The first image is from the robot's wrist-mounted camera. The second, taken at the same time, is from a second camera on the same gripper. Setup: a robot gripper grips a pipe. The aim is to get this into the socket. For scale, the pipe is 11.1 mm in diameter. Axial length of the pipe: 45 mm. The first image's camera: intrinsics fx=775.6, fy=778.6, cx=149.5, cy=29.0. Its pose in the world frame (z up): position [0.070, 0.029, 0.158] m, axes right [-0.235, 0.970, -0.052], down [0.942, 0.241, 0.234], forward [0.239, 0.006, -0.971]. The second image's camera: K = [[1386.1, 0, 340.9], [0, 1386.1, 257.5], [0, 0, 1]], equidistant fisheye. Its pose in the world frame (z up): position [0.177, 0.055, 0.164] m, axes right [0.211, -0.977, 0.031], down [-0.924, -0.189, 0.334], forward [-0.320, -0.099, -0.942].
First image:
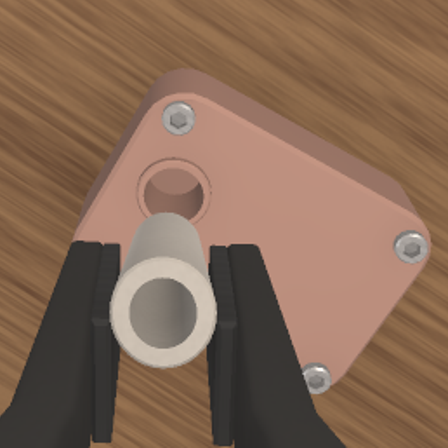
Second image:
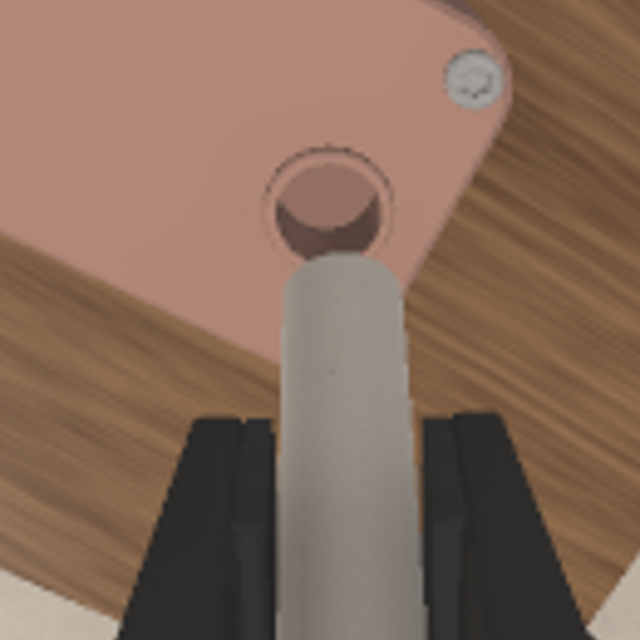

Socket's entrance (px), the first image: [173, 196]
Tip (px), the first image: [166, 247]
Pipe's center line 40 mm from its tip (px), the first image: [163, 301]
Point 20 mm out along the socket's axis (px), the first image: [170, 250]
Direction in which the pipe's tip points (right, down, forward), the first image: [0.03, 0.13, 0.99]
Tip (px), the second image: [342, 299]
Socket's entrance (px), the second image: [329, 214]
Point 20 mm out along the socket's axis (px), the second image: [333, 280]
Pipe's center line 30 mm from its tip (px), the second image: [349, 559]
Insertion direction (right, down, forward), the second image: [-0.03, -0.33, 0.94]
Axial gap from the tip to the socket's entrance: 22 mm
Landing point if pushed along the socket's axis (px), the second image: [335, 226]
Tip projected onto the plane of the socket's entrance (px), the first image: [170, 189]
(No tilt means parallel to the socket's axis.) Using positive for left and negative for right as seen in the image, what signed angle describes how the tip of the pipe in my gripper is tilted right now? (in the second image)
-2°
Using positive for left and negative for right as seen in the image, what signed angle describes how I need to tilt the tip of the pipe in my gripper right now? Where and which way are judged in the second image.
2°
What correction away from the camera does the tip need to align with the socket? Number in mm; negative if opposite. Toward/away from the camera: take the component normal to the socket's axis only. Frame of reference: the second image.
-1
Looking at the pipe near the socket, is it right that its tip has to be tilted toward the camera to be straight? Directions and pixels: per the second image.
No
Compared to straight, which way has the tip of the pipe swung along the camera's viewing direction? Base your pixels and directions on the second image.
Toward the camera
